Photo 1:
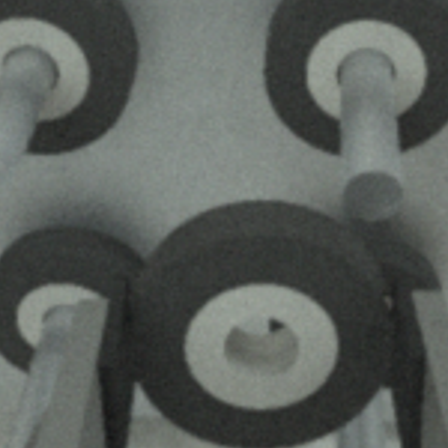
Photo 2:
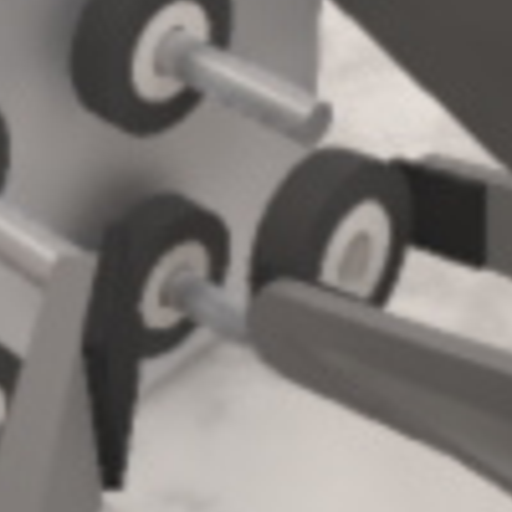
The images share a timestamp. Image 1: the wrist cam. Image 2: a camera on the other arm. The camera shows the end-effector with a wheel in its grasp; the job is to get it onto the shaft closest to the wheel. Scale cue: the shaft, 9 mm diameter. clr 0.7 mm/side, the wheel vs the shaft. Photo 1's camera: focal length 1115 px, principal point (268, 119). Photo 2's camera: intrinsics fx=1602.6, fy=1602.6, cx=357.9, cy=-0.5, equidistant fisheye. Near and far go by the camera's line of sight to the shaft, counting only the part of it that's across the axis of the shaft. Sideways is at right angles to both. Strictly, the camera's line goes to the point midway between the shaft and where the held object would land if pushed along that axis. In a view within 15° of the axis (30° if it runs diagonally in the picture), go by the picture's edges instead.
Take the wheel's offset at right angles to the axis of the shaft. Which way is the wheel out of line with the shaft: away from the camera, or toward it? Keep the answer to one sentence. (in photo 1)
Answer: It is out of line away from the camera.
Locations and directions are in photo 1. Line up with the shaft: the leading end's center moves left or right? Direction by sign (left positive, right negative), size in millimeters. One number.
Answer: -16.1
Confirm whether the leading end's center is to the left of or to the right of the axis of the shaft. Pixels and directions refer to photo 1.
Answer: left
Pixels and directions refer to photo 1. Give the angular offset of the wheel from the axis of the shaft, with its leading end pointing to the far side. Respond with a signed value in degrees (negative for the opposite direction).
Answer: 6
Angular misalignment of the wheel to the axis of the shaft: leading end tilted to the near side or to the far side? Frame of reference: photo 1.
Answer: far side
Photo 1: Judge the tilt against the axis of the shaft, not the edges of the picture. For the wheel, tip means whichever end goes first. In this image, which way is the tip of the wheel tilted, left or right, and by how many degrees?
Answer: Left, 4 degrees
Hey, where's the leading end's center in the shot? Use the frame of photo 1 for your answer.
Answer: (260, 305)
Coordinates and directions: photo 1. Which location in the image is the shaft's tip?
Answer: (373, 196)
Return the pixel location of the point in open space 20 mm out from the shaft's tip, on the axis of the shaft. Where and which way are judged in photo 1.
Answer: (378, 284)
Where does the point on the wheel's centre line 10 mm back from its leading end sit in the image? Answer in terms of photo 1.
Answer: (261, 347)
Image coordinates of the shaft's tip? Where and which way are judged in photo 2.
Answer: (317, 124)
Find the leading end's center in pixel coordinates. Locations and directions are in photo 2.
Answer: (307, 242)
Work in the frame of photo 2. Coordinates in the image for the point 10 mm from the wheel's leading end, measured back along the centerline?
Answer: (354, 259)
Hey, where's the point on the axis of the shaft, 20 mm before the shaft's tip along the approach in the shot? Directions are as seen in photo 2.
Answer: (406, 168)
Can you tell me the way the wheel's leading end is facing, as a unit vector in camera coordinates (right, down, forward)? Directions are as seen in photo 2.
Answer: [-0.83, -0.22, 0.52]
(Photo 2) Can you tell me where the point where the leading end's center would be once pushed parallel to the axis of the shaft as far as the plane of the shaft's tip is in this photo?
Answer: (257, 215)
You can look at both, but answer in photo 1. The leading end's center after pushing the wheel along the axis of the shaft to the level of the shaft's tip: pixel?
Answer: (264, 255)
